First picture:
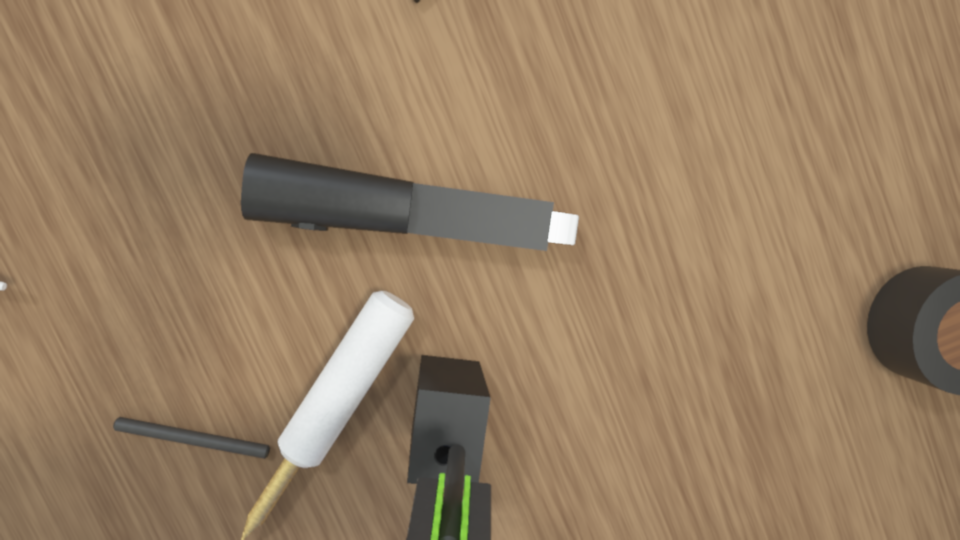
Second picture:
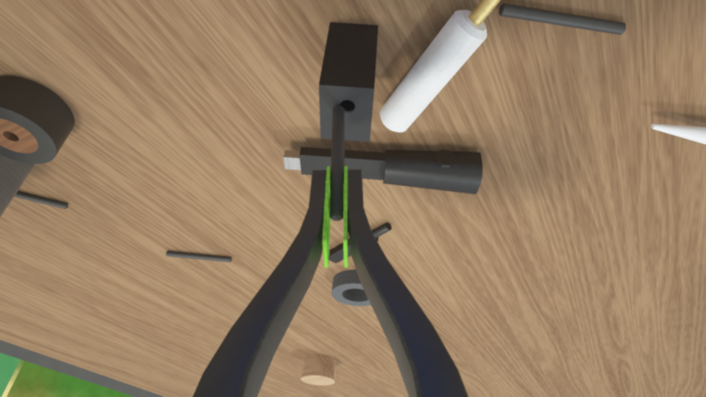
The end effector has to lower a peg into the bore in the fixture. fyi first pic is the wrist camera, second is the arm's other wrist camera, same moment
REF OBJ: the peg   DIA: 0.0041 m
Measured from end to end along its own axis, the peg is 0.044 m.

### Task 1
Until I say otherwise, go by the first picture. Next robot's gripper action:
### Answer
Tilt the peg's back end 4° to the right, pivoting on its leading end. Move the peg 3.1 mm to the left and 0.8 mm further from the camera. Then guide it straight in.
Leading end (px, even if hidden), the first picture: (457, 451)
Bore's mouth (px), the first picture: (444, 455)
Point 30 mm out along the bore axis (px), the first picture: (448, 515)
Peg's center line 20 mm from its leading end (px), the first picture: (453, 487)
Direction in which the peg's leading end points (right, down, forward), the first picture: [0.00, -0.09, 1.00]
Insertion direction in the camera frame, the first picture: [-0.08, -0.10, 0.99]
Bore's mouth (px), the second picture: (347, 106)
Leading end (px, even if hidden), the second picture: (338, 109)
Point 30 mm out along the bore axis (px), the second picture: (339, 174)
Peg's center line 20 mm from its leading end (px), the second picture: (337, 153)
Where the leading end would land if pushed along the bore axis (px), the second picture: (338, 108)
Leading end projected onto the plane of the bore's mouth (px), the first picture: (457, 451)
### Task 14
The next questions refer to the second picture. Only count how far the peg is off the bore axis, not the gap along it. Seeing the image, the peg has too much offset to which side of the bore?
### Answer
The left
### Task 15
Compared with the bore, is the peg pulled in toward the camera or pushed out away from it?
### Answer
Pushed out
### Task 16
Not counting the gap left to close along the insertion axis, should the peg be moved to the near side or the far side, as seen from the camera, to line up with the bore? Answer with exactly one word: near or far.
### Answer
near
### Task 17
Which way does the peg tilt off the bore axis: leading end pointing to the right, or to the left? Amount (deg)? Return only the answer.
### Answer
4° left
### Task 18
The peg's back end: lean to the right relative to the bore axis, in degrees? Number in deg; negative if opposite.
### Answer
4
